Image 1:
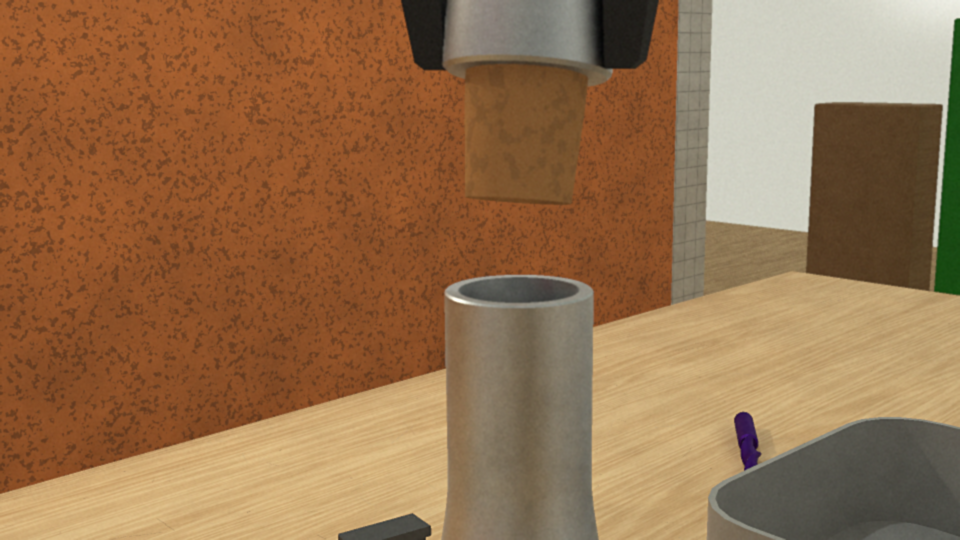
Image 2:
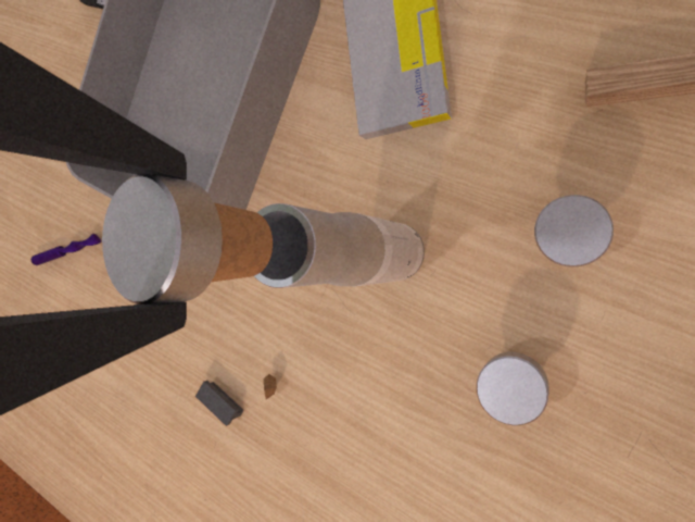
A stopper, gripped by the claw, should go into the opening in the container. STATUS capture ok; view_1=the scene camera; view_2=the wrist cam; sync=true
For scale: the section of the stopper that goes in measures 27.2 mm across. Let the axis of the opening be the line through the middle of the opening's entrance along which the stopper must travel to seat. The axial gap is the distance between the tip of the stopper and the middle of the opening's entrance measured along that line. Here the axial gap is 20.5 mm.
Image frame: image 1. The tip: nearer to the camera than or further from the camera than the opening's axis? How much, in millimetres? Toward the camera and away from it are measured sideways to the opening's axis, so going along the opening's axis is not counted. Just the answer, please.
nearer, 0.1 mm
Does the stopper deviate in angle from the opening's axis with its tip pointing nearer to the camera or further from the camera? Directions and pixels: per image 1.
nearer
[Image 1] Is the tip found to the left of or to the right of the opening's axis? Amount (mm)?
0.0 mm
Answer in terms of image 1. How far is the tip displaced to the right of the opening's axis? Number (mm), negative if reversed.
0.0
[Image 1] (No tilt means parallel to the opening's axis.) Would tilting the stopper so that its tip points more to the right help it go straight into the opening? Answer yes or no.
yes
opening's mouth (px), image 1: (518, 289)
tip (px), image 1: (518, 200)
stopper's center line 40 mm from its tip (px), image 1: (530, 22)
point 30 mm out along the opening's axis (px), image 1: (518, 158)
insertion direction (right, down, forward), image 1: [0.01, 0.98, 0.19]
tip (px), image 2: (248, 244)
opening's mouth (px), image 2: (277, 245)
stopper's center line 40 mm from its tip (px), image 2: (150, 239)
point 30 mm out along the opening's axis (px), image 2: (231, 243)
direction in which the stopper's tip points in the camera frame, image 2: [0.56, 0.00, 0.83]
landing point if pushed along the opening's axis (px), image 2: (277, 245)
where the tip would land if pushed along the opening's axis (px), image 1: (518, 289)
